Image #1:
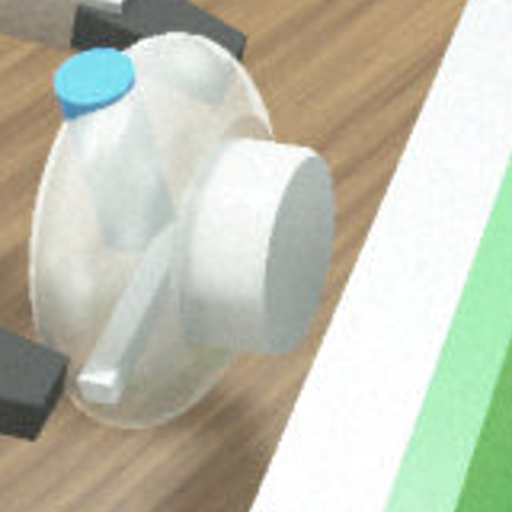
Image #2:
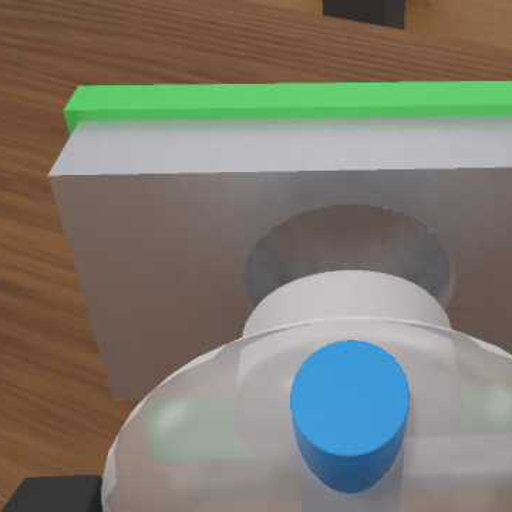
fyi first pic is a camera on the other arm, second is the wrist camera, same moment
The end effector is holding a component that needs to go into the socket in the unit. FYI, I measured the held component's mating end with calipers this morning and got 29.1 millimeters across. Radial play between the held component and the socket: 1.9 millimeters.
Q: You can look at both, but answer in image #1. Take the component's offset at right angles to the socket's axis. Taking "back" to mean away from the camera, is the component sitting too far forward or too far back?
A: too far forward

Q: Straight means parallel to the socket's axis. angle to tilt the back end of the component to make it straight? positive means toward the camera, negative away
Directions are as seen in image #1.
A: +5°

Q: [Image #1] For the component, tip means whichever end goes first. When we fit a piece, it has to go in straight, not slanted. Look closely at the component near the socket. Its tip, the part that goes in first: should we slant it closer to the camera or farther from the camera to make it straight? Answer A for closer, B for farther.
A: B

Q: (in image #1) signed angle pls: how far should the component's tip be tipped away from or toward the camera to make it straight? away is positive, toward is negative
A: +5°

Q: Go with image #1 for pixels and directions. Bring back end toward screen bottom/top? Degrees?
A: Toward screen top, 5°

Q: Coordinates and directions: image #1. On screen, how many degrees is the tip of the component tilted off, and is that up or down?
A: 5°, up

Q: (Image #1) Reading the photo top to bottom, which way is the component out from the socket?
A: Toward the top

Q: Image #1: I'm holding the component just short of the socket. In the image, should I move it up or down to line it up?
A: down

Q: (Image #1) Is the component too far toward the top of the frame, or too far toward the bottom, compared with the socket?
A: Too far toward the top
